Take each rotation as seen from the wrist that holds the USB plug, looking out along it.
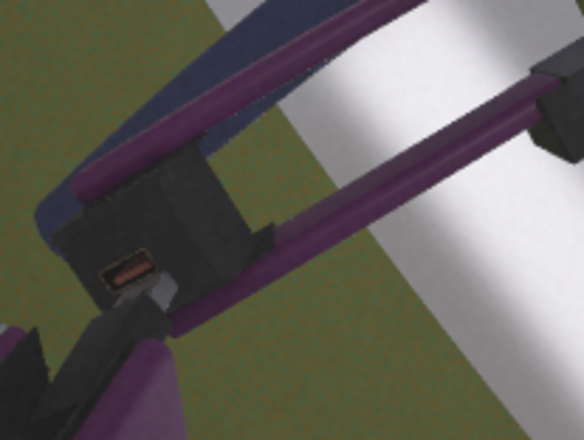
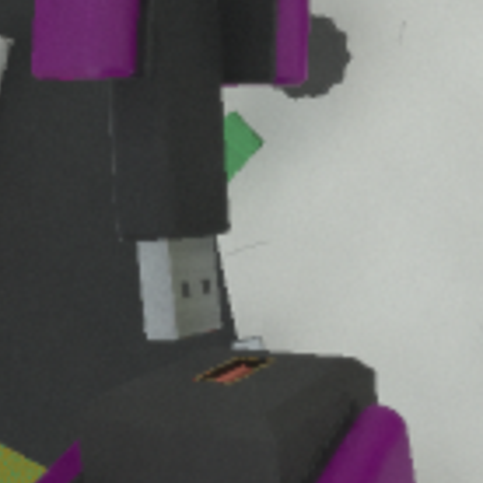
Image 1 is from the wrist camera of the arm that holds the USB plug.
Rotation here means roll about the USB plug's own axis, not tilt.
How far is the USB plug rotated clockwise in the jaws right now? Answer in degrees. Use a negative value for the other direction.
-29
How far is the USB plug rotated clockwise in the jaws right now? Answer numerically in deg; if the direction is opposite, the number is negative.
-29
